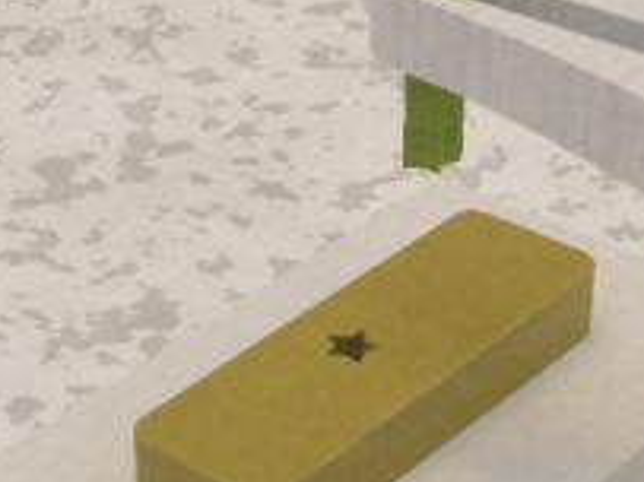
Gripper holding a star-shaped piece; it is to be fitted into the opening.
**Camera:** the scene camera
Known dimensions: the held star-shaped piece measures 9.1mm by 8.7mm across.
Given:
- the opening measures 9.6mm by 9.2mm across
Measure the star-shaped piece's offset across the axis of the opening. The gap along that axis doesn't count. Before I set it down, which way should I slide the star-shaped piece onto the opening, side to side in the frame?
Left
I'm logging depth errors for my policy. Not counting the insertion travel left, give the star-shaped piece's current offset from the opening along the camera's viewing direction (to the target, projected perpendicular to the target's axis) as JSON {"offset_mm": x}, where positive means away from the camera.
{"offset_mm": -9.9}
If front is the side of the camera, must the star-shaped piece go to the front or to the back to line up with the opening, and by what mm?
To the back, 9.9 mm.
